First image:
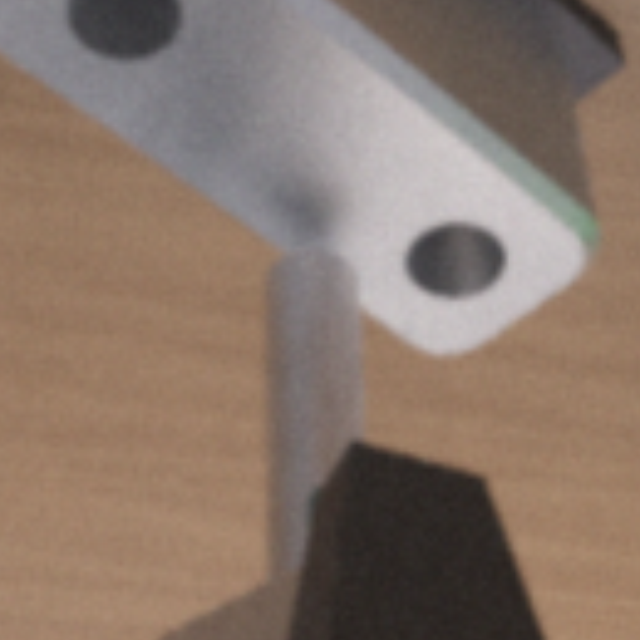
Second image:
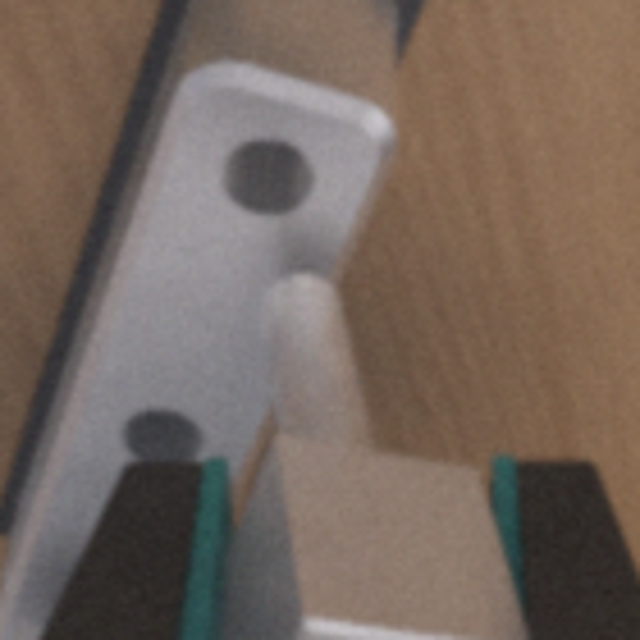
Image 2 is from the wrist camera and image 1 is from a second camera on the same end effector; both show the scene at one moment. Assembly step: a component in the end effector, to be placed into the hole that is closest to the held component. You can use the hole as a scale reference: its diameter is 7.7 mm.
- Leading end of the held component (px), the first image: (311, 269)
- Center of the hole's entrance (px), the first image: (455, 261)
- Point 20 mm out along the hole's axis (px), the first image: (472, 465)
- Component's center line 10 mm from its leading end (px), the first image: (313, 386)
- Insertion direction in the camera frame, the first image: [0.00, -0.76, 0.66]
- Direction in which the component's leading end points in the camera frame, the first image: [-0.02, -0.86, 0.51]
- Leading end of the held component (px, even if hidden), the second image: (298, 303)
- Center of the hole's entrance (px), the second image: (267, 178)
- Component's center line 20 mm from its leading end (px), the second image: (328, 453)
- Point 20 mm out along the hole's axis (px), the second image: (250, 337)
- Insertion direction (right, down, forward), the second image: [0.12, -0.57, 0.82]
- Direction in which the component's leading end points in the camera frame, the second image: [-0.03, -0.49, 0.87]
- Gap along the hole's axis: 3.2 mm
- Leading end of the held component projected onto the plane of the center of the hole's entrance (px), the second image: (300, 279)
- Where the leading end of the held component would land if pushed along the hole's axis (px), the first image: (311, 240)
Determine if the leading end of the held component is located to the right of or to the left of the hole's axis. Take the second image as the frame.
Right
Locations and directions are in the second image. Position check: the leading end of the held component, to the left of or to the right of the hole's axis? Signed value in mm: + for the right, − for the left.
3.4
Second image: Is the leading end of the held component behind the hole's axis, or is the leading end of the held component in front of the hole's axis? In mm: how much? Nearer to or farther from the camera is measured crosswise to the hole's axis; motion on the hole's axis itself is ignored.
10.2 mm behind
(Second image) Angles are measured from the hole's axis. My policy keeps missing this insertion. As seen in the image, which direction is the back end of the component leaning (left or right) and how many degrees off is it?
Right, 9 degrees
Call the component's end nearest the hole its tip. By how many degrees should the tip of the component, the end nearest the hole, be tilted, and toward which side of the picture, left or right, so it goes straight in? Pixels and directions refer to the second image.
9° to the right
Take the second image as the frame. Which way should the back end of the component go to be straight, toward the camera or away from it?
Away from the camera, by 6°.
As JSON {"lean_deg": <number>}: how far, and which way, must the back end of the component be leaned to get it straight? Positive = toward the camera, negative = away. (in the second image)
{"lean_deg": -6}
